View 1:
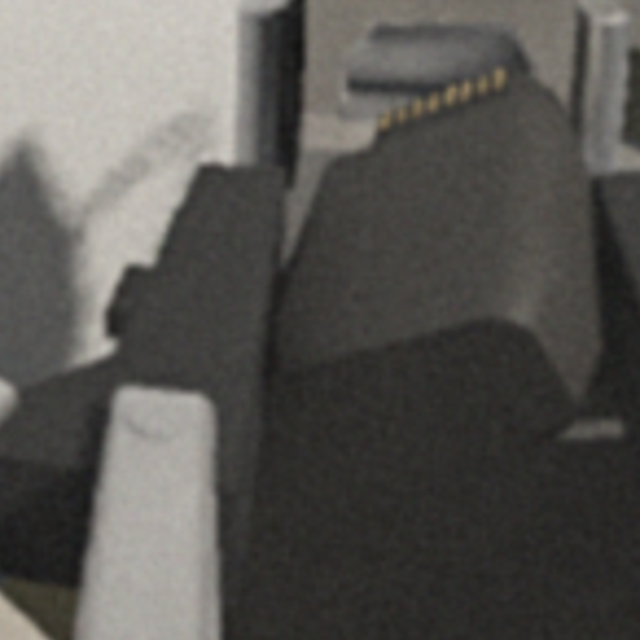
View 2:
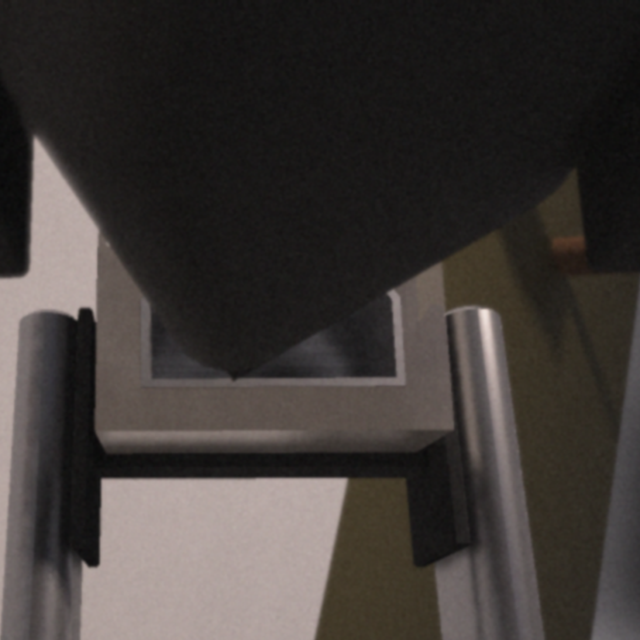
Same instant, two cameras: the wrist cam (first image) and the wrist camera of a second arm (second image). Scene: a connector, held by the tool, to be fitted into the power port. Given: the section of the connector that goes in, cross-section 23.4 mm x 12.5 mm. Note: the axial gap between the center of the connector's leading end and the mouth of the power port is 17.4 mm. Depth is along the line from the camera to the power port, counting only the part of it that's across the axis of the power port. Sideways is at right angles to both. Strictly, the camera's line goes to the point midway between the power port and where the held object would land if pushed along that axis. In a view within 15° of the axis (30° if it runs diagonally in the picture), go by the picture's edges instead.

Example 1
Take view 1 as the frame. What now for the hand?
Tilt the connector's rear end 9 degrees to the right and 2 degrees nearer to the camera, pivoting on its tip. Roll it 29 degrees clockwise, as seen from its rear end. Shift the connector 2.2 mm to the left. Then guide it straight in.
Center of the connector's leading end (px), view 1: [466, 133]
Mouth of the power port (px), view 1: [439, 73]
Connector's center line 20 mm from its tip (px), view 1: [450, 229]
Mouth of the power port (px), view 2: [270, 313]
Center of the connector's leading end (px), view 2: [323, 240]
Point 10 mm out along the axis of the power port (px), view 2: [283, 275]
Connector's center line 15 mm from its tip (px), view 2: [329, 153]
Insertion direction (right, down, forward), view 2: [0.02, 0.20, 0.98]
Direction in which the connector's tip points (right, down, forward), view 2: [0.17, 0.13, 0.98]
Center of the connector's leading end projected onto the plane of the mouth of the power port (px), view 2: [293, 314]
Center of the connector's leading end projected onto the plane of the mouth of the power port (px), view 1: [456, 73]
